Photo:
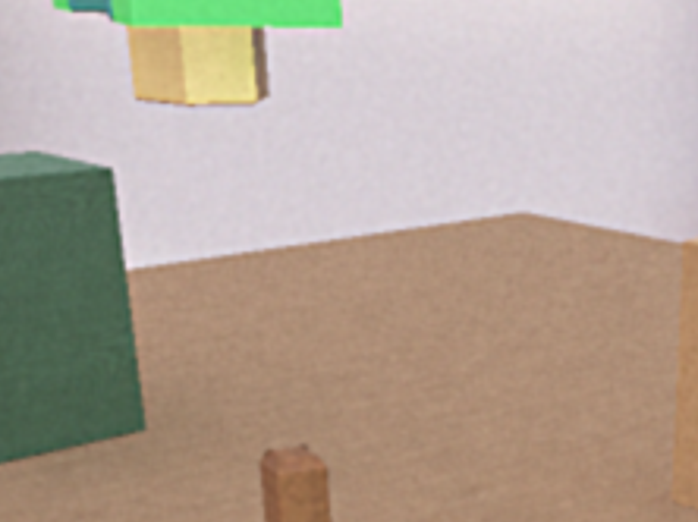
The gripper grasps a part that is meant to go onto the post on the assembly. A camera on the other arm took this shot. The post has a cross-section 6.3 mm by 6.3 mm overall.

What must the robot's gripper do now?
Roll the part 29° clockwise, as seen from its upper end. Shift the part 6.1 mm right and 2.6 mm away from the camera. Then push it straight on.
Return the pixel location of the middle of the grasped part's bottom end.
[203, 99]
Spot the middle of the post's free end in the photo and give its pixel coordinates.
[292, 452]
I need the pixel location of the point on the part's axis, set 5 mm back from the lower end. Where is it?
[198, 46]
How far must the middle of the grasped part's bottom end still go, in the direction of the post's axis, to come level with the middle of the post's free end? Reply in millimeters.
39.2 mm
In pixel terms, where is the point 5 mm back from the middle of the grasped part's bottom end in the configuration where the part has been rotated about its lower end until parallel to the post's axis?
[198, 46]
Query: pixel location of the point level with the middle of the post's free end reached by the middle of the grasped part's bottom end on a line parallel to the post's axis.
[239, 461]
